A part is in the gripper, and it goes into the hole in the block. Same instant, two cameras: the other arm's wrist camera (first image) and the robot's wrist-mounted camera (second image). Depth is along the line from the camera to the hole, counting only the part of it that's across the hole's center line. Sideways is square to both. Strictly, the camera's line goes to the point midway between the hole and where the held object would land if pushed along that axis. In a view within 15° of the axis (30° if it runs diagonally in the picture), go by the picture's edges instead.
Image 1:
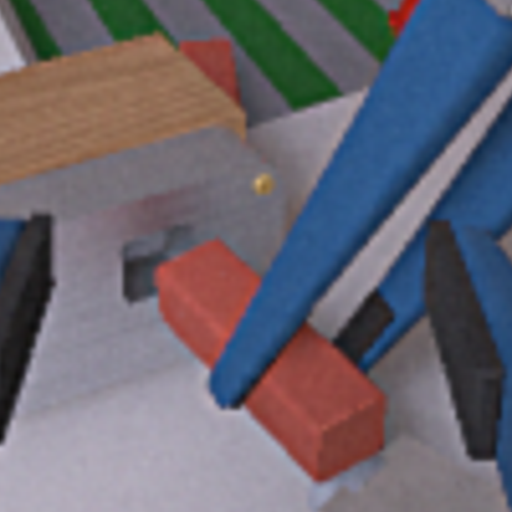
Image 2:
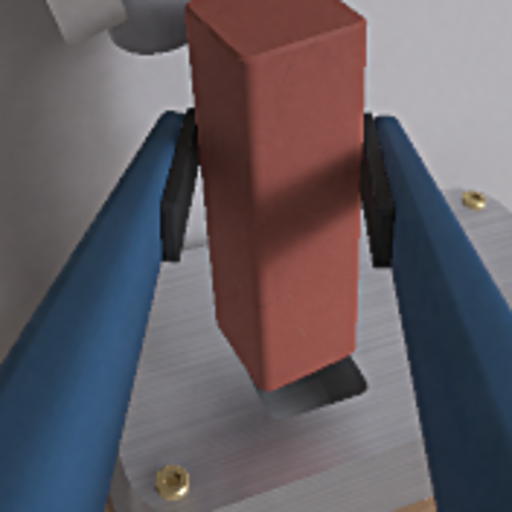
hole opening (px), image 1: (158, 263)
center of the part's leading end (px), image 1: (189, 278)
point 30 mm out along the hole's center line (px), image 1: (221, 342)
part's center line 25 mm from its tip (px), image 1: (256, 346)
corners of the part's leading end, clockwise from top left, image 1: (156, 266), (218, 237), (221, 290), (161, 319)
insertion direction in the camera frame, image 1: [-0.43, -0.52, 0.74]
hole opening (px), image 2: (299, 363)
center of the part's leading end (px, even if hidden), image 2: (284, 335)
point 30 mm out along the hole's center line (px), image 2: (323, 223)
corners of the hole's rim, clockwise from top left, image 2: (229, 337), (322, 311), (373, 390), (273, 423)
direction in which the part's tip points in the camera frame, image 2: [0.06, 0.82, 0.57]
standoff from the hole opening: 8.2 mm
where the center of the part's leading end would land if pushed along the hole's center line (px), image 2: (279, 370)
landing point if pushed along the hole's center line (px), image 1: (173, 258)
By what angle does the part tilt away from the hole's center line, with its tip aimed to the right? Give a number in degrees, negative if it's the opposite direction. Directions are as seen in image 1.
-4.2
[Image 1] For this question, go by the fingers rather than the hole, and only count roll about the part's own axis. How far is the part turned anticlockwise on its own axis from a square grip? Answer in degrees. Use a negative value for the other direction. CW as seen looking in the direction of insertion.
30.0
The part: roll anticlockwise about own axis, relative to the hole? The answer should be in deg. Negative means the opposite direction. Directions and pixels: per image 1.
4.2
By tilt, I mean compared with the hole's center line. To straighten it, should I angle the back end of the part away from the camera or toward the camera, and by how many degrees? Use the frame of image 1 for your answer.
Toward the camera, 6.0 degrees
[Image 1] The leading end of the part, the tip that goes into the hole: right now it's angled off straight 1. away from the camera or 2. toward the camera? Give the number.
2
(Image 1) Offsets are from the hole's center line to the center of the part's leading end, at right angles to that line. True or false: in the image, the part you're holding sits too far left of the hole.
False
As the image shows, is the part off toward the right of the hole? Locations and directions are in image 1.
Yes
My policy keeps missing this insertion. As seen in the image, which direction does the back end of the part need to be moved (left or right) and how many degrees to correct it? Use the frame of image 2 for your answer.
Right, 7.2 degrees
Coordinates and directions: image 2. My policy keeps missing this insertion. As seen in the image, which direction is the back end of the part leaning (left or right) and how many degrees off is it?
Left, 7.2 degrees
